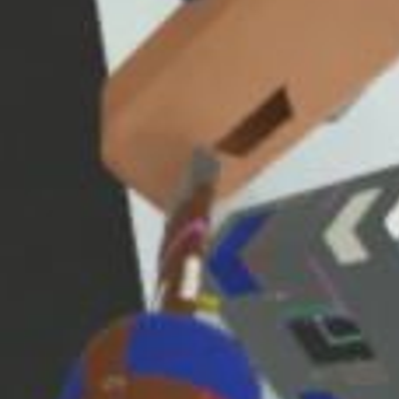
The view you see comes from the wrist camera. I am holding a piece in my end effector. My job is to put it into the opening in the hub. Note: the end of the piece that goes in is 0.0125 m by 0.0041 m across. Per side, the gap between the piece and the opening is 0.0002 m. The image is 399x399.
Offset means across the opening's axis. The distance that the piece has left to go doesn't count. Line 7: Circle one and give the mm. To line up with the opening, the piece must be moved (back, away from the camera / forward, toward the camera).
Forward, toward the camera, 5.5 mm
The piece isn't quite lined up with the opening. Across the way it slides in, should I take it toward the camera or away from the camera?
toward
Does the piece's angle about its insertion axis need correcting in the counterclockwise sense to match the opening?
No.
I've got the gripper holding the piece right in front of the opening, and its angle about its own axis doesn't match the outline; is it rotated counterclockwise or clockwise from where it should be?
It's rotated 26° counterclockwise from where it should be.
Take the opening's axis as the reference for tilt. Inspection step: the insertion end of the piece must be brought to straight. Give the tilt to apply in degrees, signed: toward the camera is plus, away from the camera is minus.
7°
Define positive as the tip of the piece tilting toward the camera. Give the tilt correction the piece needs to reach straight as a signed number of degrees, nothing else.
7
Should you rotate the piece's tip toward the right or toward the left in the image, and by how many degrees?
Toward the left, 8°
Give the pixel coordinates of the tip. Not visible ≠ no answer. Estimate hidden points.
(195, 181)
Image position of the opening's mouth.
(256, 129)
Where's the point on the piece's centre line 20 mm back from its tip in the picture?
(182, 257)
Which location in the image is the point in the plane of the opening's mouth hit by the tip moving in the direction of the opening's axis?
(195, 176)
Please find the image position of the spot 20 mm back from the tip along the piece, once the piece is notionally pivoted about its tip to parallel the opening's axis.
(205, 268)
